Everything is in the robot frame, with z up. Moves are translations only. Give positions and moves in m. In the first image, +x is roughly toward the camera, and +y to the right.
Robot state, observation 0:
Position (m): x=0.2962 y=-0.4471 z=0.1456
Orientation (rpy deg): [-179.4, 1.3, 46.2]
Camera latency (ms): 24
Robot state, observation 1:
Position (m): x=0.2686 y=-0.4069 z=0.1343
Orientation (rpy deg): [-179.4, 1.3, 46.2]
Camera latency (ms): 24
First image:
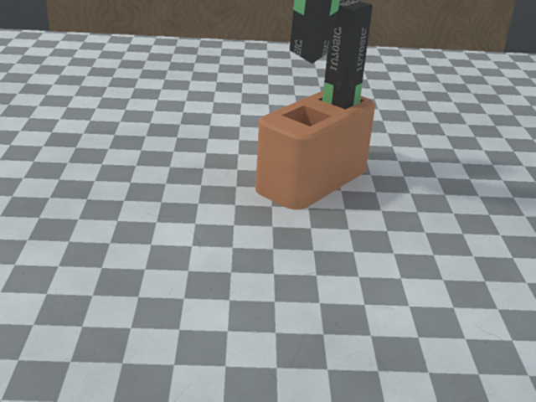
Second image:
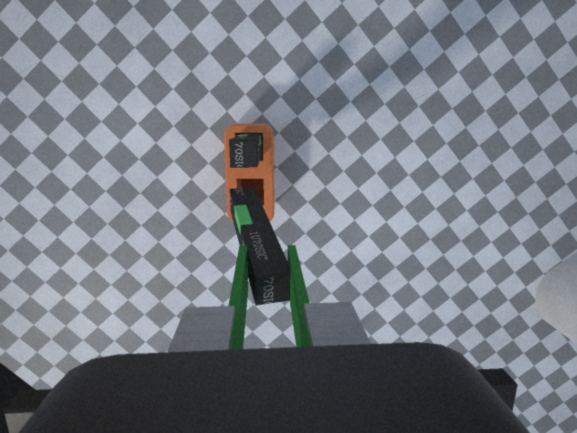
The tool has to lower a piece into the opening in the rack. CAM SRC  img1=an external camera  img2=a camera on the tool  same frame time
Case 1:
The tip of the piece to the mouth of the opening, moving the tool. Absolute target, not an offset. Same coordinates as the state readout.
x=0.2721 y=-0.4062 z=0.1029
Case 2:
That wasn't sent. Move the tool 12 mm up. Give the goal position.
x=0.2686 y=-0.4069 z=0.1463
